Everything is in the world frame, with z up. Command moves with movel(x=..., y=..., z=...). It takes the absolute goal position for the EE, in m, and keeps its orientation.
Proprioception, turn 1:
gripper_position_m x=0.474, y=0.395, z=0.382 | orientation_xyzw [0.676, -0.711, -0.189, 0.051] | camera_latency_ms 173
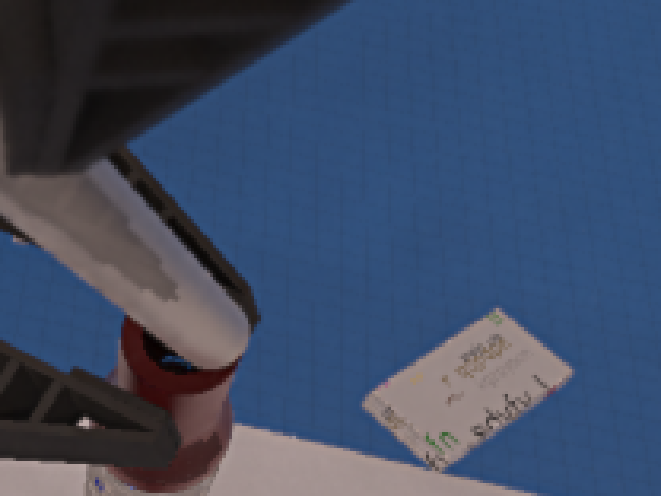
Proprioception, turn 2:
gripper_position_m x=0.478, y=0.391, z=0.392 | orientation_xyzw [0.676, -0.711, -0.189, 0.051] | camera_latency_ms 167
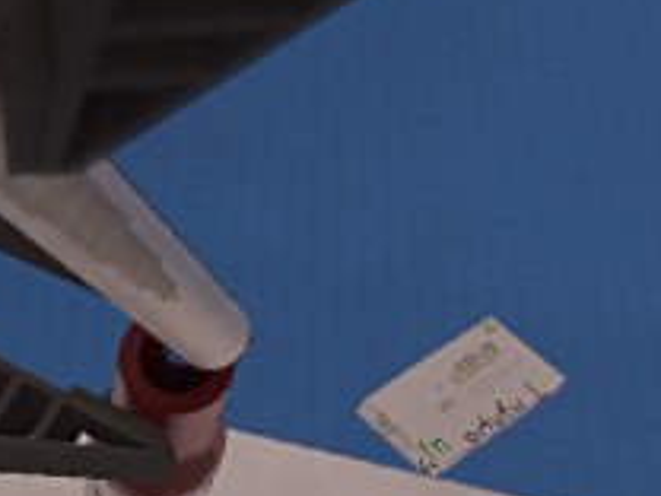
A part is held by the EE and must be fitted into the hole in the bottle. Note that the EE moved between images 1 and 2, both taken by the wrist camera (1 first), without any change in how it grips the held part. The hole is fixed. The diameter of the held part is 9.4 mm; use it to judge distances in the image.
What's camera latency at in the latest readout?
167 ms
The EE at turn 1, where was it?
x=0.474, y=0.395, z=0.382
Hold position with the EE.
movel(x=0.478, y=0.391, z=0.392)
